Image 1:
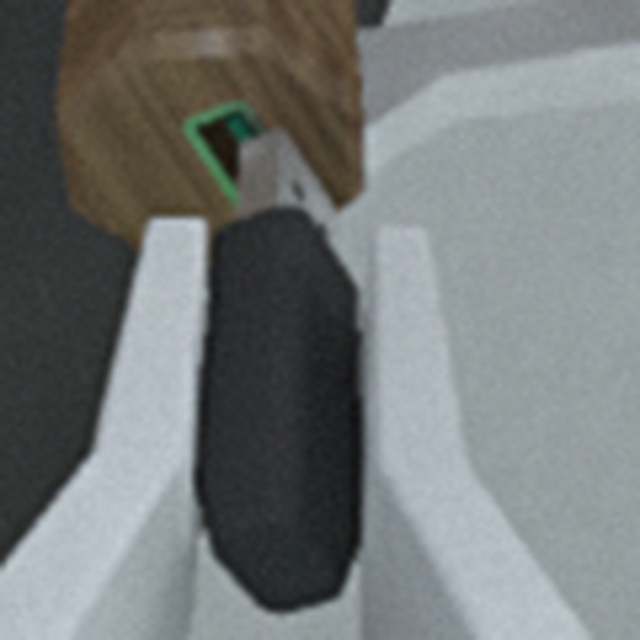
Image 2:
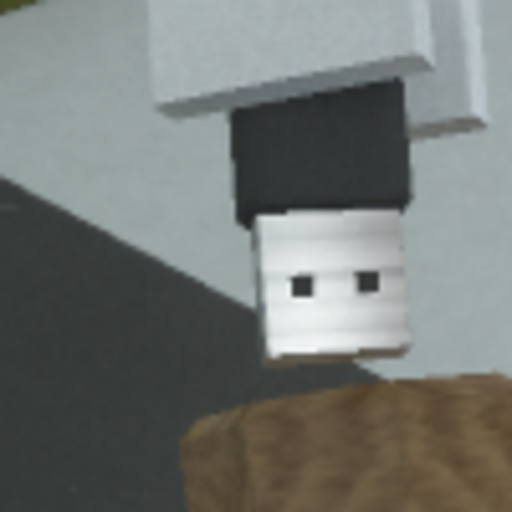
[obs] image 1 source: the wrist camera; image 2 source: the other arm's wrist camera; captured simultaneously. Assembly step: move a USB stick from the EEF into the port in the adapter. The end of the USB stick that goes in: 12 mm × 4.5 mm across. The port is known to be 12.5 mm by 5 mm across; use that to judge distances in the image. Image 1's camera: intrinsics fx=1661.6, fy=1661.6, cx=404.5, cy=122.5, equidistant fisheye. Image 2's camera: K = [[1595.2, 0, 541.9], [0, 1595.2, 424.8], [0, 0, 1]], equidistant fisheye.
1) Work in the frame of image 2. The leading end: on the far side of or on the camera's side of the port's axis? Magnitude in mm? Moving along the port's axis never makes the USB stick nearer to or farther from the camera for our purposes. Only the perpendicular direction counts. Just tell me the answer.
Camera's side, 4 mm
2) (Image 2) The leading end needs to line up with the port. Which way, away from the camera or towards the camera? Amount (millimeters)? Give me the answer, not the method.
Away, 4 mm
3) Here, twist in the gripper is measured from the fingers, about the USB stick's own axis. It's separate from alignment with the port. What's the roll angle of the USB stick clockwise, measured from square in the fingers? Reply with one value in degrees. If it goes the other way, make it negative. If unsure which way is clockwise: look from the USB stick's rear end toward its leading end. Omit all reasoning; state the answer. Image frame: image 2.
-28
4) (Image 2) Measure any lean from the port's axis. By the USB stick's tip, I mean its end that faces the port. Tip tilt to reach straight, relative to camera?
3° away from the camera.
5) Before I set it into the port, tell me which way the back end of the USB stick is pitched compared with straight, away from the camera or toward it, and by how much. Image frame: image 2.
Away from the camera by 3°
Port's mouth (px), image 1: (246, 162)
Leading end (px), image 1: (290, 179)
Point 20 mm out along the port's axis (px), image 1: (249, 311)
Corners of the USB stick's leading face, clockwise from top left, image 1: (239, 142), (283, 126), (339, 215), (297, 230)
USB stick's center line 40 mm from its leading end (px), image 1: (279, 510)
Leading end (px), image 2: (336, 358)
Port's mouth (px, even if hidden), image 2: (352, 397)
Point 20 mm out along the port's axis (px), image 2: (322, 166)
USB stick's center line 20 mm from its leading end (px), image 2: (317, 124)
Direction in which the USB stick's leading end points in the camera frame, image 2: [0.11, 0.99, -0.10]
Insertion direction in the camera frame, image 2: [0.14, 0.99, -0.05]
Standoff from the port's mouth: 3 mm
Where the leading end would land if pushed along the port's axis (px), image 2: (341, 394)
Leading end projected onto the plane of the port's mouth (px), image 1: (289, 159)
